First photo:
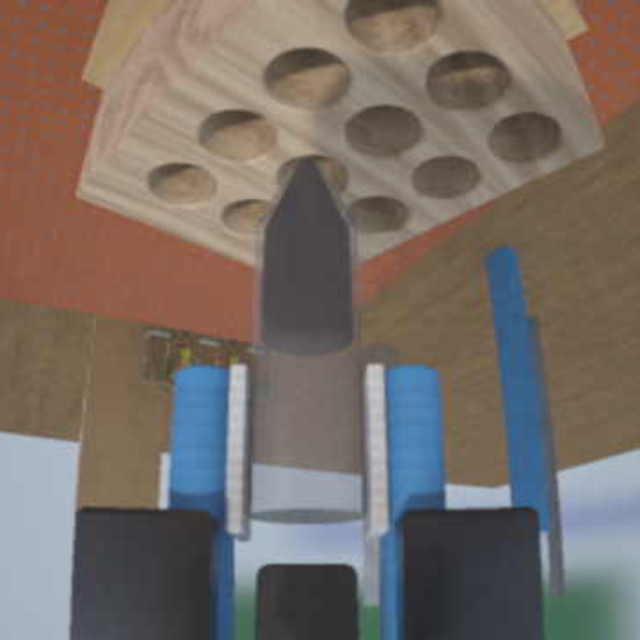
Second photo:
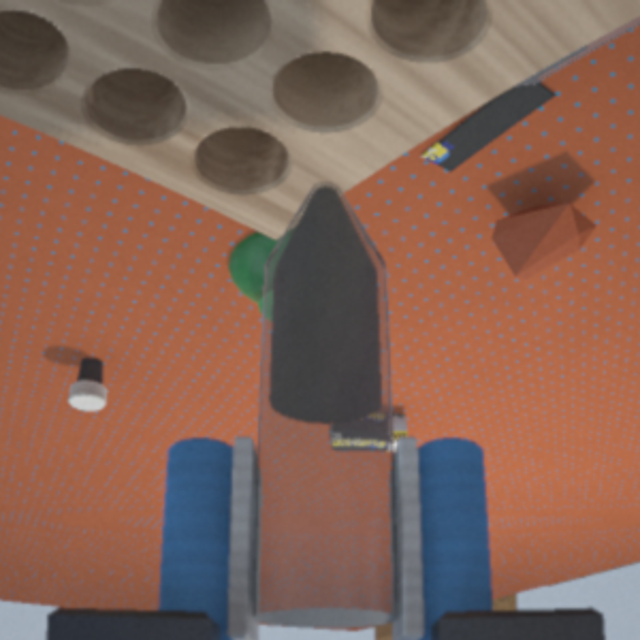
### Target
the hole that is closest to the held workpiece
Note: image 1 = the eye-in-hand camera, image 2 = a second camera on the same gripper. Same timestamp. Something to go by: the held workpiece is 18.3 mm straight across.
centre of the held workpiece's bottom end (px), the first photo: (307, 163)
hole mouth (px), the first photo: (307, 82)
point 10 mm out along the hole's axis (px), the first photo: (307, 113)
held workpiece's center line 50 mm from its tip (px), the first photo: (307, 405)
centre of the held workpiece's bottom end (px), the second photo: (325, 190)
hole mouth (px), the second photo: (325, 93)
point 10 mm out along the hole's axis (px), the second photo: (325, 130)
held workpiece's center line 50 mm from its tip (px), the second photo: (325, 483)
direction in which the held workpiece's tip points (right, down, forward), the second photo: [0.00, -0.96, 0.29]
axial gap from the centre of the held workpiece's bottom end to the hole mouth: 24.2 mm
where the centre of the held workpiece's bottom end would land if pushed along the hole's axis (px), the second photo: (325, 93)
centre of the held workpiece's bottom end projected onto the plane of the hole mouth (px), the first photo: (307, 82)

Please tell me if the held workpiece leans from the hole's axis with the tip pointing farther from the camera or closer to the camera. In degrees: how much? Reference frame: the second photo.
0°

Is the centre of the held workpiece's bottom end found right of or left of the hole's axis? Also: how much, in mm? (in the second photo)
0.0 mm

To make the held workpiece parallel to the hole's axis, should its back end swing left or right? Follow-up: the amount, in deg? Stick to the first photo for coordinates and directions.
0°
